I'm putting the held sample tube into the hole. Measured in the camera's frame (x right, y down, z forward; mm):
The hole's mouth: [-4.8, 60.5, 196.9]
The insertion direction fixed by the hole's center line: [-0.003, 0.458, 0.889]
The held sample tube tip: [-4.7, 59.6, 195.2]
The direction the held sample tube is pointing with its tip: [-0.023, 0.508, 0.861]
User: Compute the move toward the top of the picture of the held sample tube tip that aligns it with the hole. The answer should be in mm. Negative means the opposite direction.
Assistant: 0.0

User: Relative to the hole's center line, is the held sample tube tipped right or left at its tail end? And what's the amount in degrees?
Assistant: 1° right

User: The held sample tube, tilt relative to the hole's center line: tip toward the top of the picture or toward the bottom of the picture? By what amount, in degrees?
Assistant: 3° down
